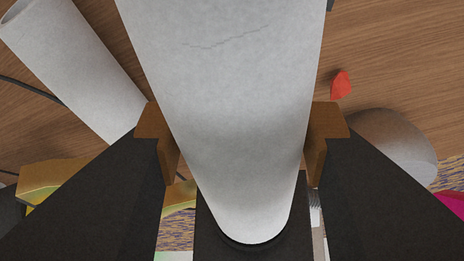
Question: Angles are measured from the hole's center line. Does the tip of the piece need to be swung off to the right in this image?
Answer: No.
